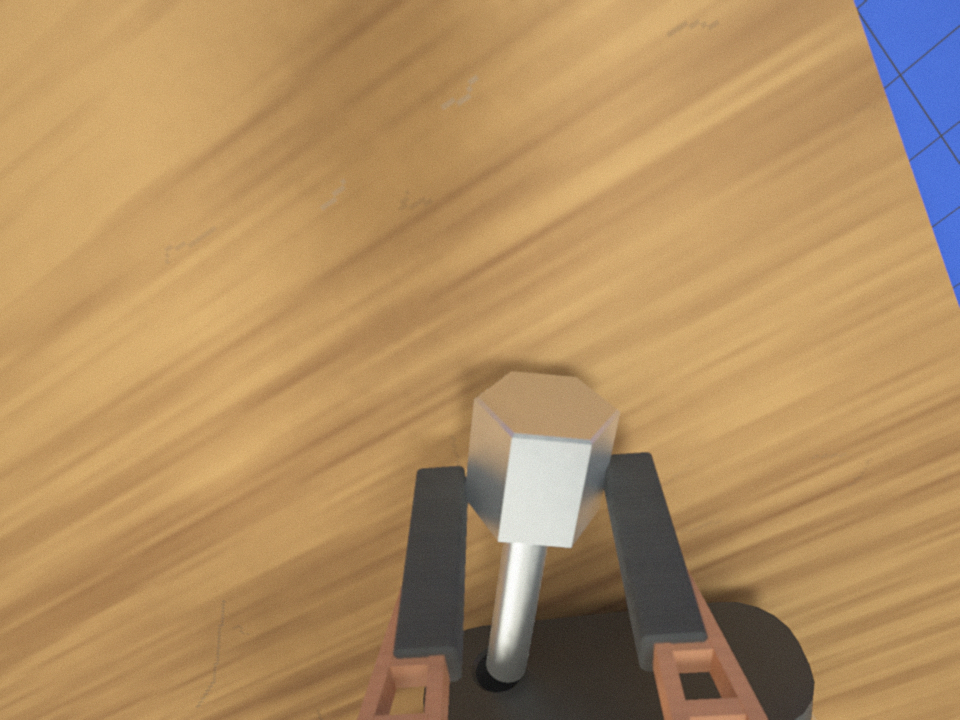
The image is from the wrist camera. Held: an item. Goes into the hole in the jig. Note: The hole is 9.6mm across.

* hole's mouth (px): (498, 667)
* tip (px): (506, 664)
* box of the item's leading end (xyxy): [486, 648, 525, 682]
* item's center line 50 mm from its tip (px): (539, 453)
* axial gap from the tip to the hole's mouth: 0.0025 m
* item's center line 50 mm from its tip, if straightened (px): (460, 456)
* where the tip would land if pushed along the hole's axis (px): (508, 673)

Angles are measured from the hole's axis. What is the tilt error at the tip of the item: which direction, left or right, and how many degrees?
Left, 15°

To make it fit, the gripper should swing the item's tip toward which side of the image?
Right

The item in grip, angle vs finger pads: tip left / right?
left

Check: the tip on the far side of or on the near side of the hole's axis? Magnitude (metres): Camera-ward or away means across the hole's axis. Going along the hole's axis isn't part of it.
near side, 0.0018 m

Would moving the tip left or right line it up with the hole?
left

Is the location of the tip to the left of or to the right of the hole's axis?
right
